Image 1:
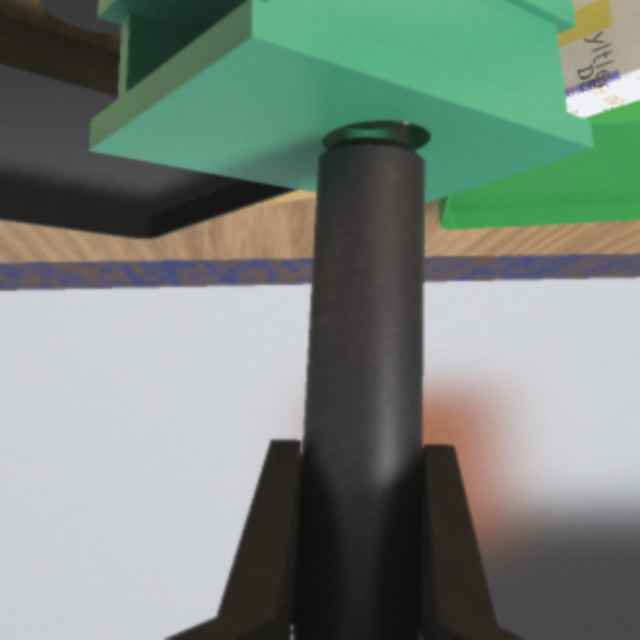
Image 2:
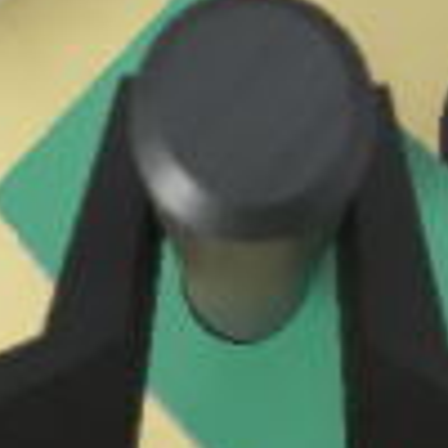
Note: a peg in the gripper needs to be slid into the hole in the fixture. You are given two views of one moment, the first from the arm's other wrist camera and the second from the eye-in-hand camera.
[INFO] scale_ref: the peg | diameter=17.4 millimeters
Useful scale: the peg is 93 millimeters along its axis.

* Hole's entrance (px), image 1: (376, 140)
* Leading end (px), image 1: (372, 151)
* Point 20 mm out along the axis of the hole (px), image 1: (383, 261)
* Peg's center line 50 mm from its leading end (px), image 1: (361, 480)
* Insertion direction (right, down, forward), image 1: [-0.05, -0.95, 0.30]
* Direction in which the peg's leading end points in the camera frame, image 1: [0.03, -0.95, 0.30]
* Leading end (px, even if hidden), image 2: (248, 268)
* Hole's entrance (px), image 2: (243, 270)
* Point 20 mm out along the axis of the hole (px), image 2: (230, 250)
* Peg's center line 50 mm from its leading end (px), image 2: (250, 206)
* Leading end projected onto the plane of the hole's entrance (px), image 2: (249, 269)
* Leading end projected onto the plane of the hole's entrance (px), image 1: (371, 140)

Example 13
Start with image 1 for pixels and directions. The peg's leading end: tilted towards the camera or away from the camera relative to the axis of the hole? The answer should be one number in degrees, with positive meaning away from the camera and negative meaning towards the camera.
+0.2

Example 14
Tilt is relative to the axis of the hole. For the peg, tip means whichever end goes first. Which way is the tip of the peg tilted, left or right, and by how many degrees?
Right, 4.6 degrees
